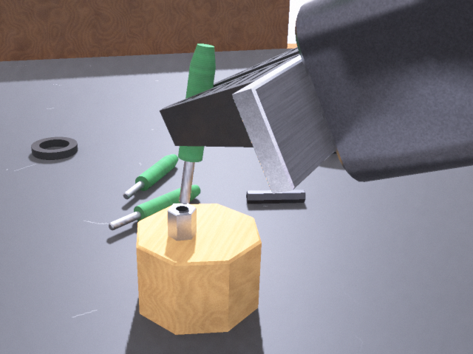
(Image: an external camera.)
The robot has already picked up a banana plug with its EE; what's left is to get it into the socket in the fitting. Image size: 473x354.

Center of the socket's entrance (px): (181,208)
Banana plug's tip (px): (184,202)
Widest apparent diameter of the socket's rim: 13 px
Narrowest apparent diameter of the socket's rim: 6 px
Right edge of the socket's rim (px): (188,208)
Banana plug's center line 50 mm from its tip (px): (202,71)
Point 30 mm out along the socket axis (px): (180,132)
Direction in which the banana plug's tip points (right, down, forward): [-0.16, 0.93, 0.34]
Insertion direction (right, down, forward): [-0.03, 0.91, 0.41]
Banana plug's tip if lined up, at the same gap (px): (181,205)
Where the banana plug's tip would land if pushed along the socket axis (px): (184,206)
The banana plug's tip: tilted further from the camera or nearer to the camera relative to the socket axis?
Nearer
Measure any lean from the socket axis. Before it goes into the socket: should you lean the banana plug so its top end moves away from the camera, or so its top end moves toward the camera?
toward
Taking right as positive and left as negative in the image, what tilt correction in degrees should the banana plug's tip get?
8°
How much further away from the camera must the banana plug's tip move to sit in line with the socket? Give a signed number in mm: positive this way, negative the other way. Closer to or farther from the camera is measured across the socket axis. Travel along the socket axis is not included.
-2.0
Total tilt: 8°
